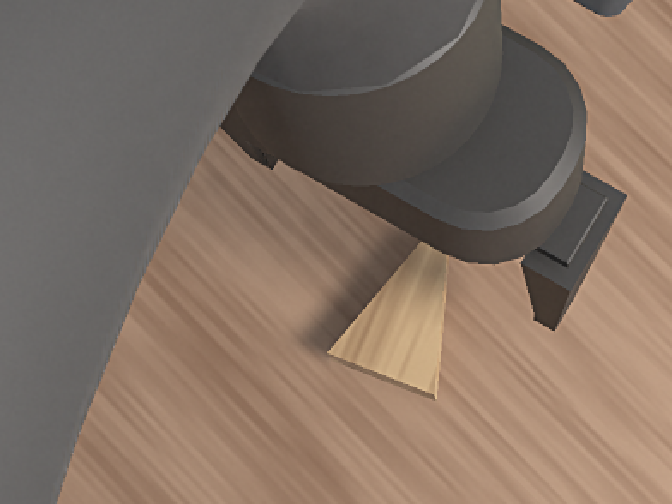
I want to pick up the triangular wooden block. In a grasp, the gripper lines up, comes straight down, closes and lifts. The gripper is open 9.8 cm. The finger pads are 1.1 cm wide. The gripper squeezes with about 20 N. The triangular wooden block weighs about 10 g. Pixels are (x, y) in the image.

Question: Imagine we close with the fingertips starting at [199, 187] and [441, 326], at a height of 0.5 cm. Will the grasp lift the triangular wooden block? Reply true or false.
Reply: false
